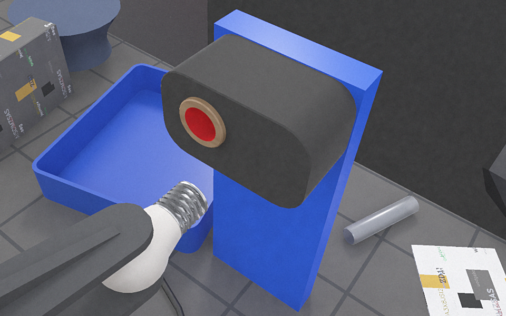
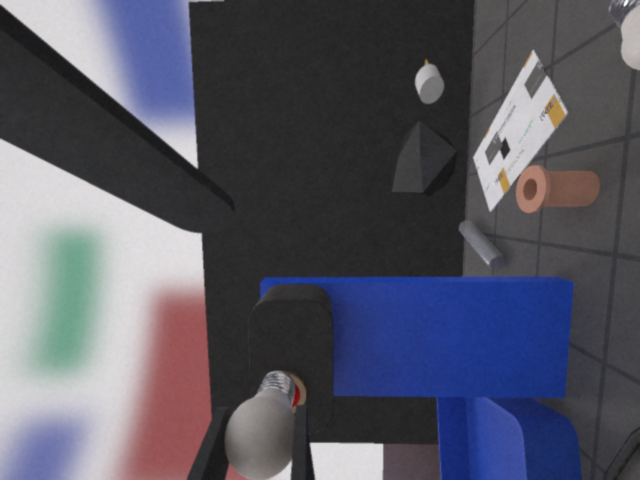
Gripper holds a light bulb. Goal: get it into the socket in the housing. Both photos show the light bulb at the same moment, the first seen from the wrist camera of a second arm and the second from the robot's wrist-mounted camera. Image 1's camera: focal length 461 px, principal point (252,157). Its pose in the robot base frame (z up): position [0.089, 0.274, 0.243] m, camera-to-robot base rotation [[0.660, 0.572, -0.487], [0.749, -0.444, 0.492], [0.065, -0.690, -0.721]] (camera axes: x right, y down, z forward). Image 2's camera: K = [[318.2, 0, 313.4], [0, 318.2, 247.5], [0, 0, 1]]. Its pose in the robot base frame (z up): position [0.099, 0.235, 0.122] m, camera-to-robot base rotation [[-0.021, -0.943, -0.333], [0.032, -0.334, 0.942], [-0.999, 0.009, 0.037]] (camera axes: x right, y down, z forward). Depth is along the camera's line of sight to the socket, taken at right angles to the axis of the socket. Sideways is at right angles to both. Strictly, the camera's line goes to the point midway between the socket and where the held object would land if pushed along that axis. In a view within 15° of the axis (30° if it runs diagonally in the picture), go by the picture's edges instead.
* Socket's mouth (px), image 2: (284,394)
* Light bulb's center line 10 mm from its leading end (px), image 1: (169,218)
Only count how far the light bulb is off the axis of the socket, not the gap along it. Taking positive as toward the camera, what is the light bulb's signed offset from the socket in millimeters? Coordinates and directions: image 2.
+17.1 mm
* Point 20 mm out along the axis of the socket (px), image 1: (157,158)
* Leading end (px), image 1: (193,196)
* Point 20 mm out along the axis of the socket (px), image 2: (277,425)
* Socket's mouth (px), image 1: (200,124)
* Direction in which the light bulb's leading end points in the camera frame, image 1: [0.57, -0.54, 0.62]
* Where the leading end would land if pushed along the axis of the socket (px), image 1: (241,151)
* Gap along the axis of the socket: 0.0238 m
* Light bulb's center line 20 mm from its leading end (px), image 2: (265,424)
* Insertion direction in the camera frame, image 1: [0.58, -0.56, 0.59]
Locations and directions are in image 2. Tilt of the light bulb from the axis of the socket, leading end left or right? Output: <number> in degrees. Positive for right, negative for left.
2.0
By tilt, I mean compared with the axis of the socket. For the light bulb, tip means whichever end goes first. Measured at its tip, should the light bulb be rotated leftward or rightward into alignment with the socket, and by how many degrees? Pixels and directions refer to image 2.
Leftward, 2.0°
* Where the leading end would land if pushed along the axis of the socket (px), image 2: (287,355)
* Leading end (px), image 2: (278,386)
